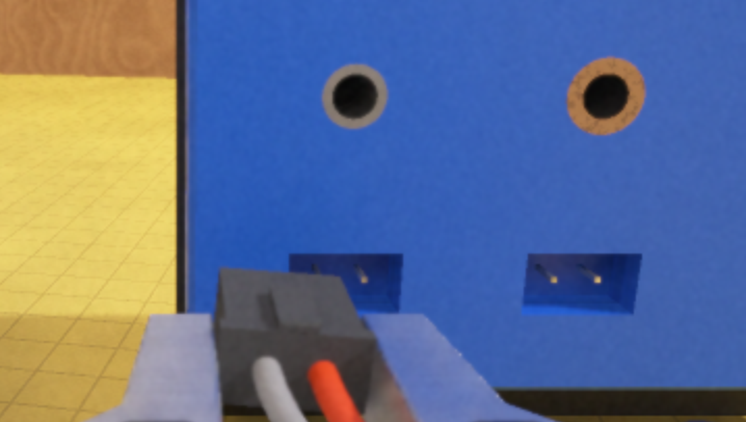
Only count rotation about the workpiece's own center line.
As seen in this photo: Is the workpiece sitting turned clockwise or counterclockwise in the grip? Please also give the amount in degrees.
clockwise, 5°
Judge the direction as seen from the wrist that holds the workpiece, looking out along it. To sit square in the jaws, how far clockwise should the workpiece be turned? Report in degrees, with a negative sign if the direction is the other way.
-5
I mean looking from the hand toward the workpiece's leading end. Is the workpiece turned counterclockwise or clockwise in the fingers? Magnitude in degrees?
clockwise, 5°
